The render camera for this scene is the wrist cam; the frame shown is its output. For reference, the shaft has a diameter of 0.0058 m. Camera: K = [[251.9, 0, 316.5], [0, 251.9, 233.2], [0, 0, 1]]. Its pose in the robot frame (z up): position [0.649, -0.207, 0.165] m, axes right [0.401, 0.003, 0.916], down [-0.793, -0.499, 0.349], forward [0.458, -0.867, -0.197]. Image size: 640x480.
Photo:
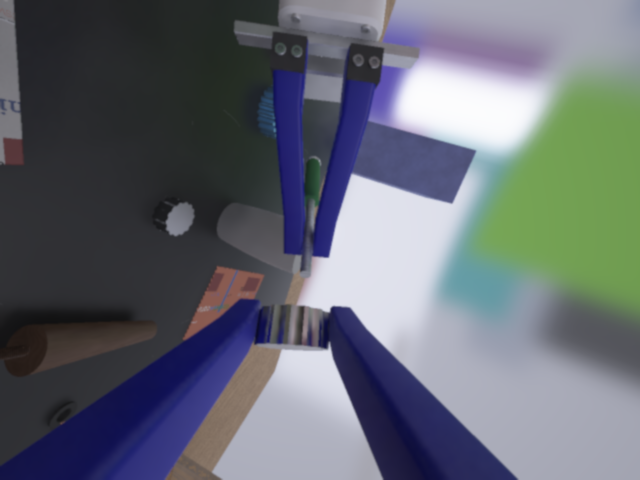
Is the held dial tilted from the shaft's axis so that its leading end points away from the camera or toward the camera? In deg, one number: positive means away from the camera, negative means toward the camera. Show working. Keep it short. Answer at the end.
Leading end at [295, 312]
10 mm back along its center line: [292, 337]
If it were straight, that would be at [292, 334]
The difference has a component of 4.1 px away from the camera
At about 1.18 px/mm, that's 4.1 / 1.18 = 3.5 mm
Its tail end leans asin(3.5 / 10) = 20° that way, so its leading end points toward the camera
Answer: -20
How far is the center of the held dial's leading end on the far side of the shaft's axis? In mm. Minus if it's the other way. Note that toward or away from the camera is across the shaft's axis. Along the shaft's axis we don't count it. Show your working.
Leading end at [295, 312], shaft at [305, 274]
Gap along the axis ≈ 21.6 mm
Pushed straight on, it lands at [298, 273]
Its miss has a component of 0.9 px toward the camera
Scale that way ≈ 1.3 px/mm
Offset = 0.9 / 1.3 = 0.7 mm
Answer: -0.7
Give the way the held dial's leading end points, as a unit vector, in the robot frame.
[0.94, 0.02, -0.35]
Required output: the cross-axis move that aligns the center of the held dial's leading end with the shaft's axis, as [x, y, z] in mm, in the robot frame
[0.9, -0.9, 3.1]
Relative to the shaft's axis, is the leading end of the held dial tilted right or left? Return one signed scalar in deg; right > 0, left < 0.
0
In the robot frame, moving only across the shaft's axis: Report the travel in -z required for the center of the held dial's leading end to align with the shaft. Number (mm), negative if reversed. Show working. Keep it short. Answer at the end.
Move right ≈ 3.3 mm, along [0.35, -0.08, 0.93]
Move away from the camera ≈ 0.7 mm, along [-0.33, -0.94, 0.05]
z: 3.3 × 0.93 + 0.7 × 0.05 = 3.1 mm
Answer: -3.1
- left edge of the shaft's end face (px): [299, 274]
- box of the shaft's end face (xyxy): [299, 270, 311, 278]
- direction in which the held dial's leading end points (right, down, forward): [0.06, -0.88, 0.48]
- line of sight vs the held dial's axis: 79°
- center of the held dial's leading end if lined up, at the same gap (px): [302, 313]
